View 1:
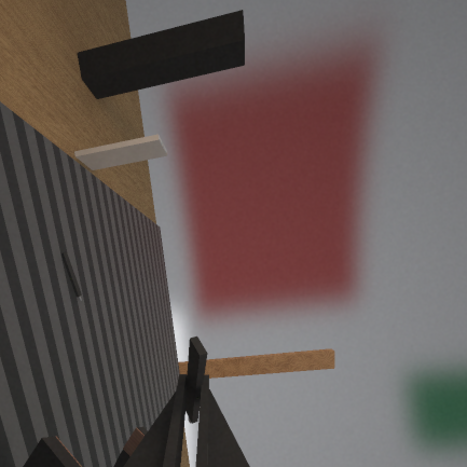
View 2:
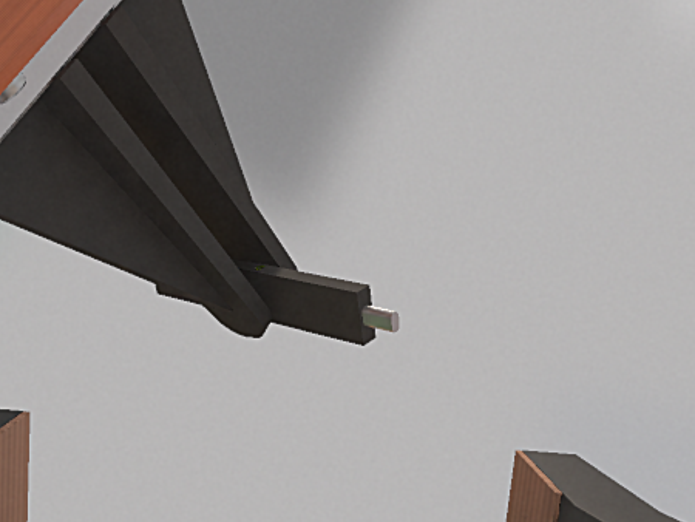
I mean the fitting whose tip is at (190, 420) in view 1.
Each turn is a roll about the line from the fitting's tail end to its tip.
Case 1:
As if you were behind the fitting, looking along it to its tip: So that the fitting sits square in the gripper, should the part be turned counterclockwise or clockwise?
Clockwise
